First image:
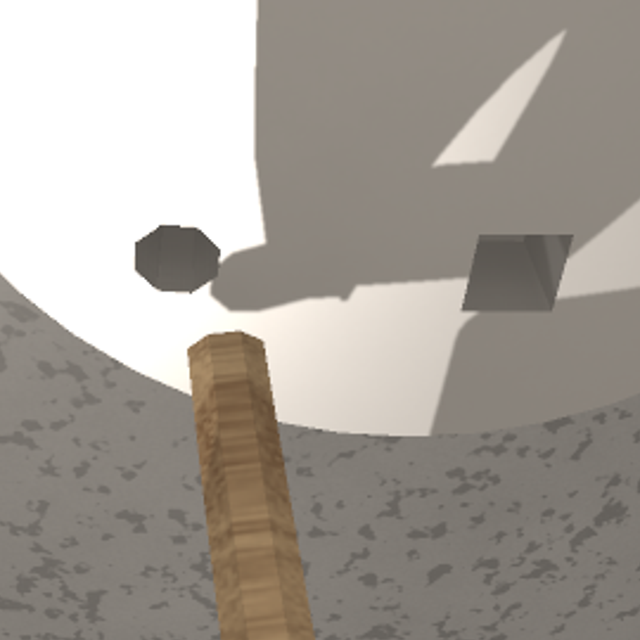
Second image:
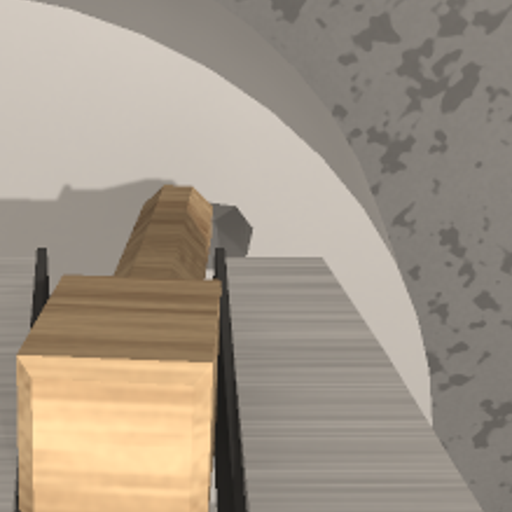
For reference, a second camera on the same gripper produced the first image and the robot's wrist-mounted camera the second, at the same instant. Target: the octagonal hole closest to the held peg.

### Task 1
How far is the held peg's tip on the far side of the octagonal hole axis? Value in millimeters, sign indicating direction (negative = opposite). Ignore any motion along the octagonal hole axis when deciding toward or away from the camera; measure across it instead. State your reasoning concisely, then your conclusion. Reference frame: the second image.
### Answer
The second image: tip at (177, 219), octagonal hole at (213, 237)
The first image: tip at (226, 353), octagonal hole at (176, 259)
Let g be the gap along the axis, d the offset away from the second image's camera, and s the offset to the right in the second image
s ≈ -3.7 mm
In the second image it looks -2.2 mm out along the axis: 0.46 g + 0.89 d + 0.03 s = -2.2
In the first image it looks 8.7 mm out along the axis: 0.6 g - 0.78 d + 0.2 s = 8.7
Solving: g = 7.6 mm, d = -6.3 mm
Final answer: -6.3

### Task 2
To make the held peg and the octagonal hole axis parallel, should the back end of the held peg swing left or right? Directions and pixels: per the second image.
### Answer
right

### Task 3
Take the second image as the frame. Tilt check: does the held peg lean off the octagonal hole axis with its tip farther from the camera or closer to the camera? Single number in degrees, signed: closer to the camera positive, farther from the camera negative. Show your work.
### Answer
If it were straight, the held peg would be seen about 27° from end-on
It's seen about 12° from end-on
Its back end leans 27 - 12 = 15° closer to the camera, so its tip points farther from the camera
Final answer: -15
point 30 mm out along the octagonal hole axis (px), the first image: (162, 488)
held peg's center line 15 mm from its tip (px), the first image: (245, 491)
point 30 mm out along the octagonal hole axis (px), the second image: (231, 389)
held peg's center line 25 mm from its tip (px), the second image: (160, 279)
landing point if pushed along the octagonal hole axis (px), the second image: (175, 188)
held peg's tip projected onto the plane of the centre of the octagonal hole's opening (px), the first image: (226, 304)

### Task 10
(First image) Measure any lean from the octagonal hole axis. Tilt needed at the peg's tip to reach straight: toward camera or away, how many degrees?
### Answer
Away, 14°

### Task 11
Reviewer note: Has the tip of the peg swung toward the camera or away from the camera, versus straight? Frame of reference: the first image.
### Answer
The tip has swung 14° toward the camera.

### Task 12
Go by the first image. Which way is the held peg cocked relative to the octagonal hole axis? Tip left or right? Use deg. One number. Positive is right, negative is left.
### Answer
-7

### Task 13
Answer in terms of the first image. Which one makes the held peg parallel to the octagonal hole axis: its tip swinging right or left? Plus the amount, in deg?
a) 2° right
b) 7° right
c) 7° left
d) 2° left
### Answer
b
